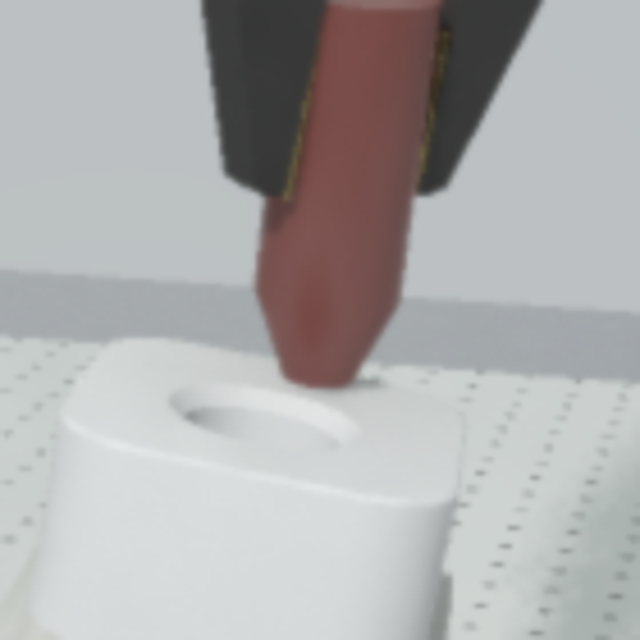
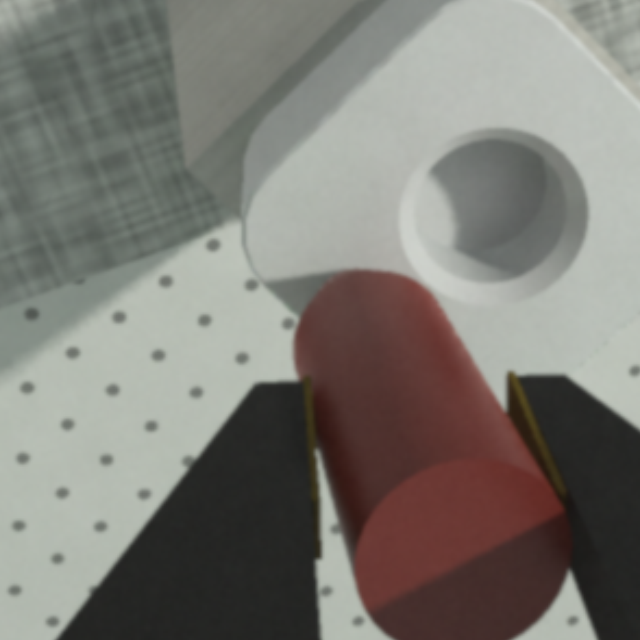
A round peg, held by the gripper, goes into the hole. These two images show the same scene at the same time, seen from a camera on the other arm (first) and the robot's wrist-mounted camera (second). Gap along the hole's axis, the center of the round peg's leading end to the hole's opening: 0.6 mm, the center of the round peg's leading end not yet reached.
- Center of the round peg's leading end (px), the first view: (317, 376)
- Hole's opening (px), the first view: (264, 416)
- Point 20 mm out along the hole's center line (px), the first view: (298, 245)
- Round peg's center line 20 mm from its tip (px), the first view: (336, 215)
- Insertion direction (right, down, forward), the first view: [-0.16, 0.92, 0.34]
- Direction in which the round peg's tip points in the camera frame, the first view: [-0.08, 0.91, 0.41]
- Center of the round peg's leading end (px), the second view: (353, 303)
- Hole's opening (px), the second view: (493, 218)
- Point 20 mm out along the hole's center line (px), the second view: (534, 293)
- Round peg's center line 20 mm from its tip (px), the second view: (390, 389)
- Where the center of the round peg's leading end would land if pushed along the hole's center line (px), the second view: (353, 300)
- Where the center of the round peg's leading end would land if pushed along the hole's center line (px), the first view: (316, 381)

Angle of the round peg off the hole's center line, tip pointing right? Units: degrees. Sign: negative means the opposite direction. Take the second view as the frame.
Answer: -6

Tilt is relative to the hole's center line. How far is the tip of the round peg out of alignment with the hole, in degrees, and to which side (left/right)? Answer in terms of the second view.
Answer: 6 degrees, left

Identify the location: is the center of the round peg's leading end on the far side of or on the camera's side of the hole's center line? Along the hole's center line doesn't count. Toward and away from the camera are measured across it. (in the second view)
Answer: Far side

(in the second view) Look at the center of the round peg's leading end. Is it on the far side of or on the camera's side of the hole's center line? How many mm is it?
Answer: 4.5 mm to the far side

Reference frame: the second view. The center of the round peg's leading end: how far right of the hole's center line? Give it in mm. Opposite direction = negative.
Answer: -18.8

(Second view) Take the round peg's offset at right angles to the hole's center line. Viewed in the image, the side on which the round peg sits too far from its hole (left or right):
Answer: Left

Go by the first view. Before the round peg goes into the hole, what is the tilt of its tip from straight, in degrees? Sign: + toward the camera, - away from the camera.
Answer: -5°
